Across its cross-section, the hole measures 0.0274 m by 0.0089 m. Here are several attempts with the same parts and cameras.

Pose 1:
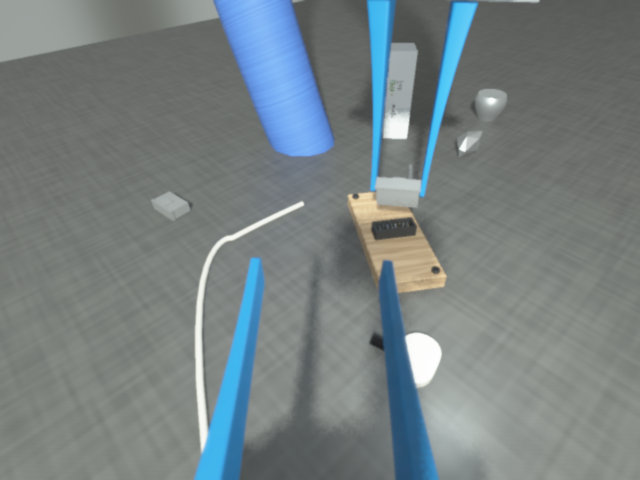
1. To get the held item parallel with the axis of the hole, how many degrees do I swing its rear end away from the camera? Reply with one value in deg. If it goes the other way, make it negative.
+16
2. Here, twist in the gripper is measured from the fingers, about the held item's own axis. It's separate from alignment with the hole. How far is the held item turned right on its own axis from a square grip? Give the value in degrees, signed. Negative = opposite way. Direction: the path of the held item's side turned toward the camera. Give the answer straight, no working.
0

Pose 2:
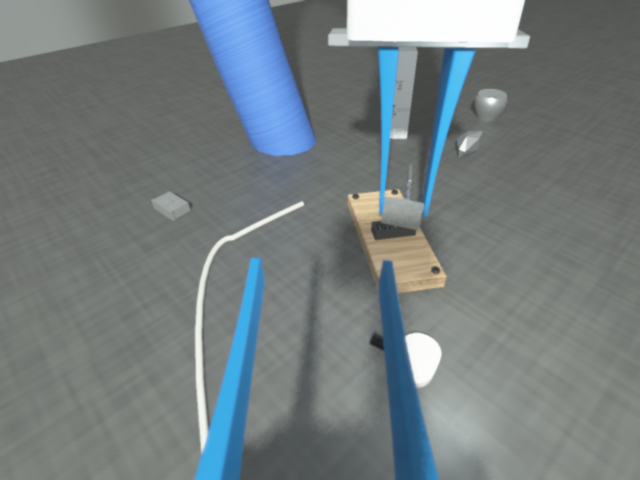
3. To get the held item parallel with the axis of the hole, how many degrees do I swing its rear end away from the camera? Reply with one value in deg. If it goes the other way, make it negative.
0
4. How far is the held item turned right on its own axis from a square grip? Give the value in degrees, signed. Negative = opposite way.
-13

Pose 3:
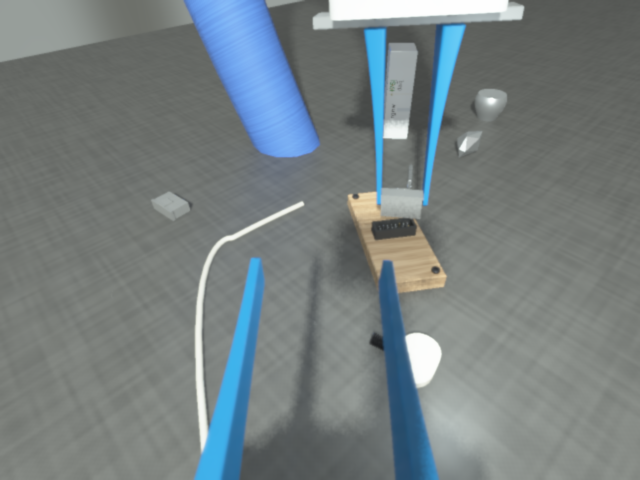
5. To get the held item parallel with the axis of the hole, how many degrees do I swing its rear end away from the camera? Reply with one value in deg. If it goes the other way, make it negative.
0
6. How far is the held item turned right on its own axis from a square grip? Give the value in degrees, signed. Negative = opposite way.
-5

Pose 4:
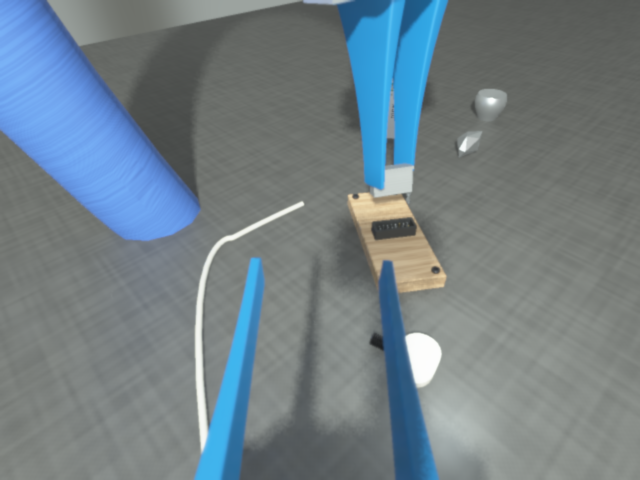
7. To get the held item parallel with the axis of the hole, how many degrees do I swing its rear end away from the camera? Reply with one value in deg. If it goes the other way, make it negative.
-15
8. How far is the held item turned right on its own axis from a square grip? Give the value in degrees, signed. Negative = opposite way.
-27
